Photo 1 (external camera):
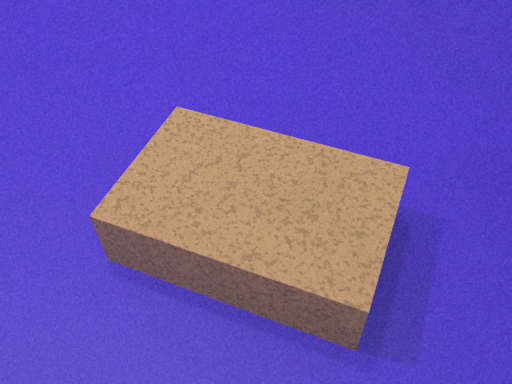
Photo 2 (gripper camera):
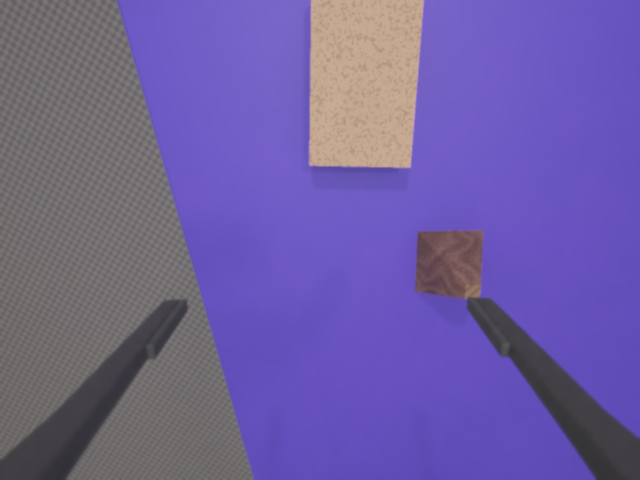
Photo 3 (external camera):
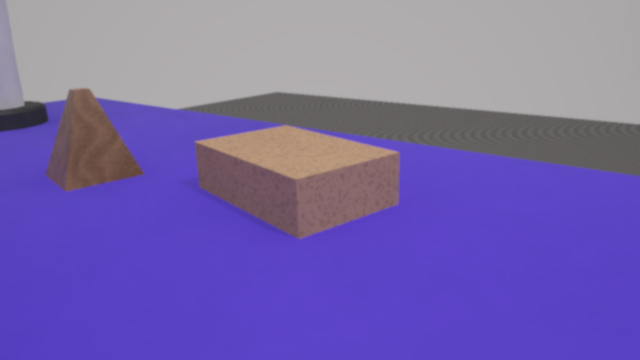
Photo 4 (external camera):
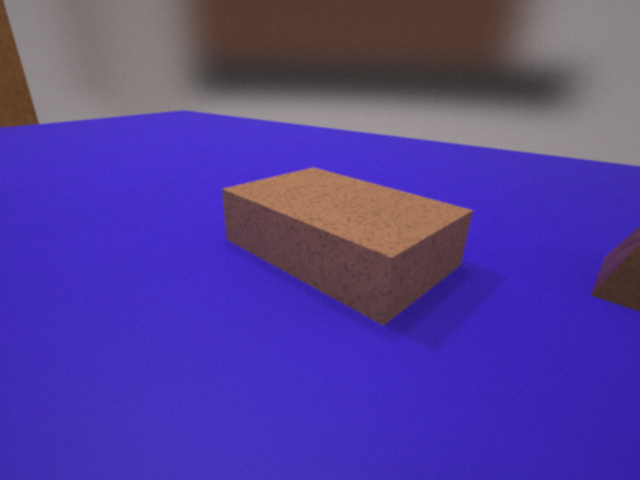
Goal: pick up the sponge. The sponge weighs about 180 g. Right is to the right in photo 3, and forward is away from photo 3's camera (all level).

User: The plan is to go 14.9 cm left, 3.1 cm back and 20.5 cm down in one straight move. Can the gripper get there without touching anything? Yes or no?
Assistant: No
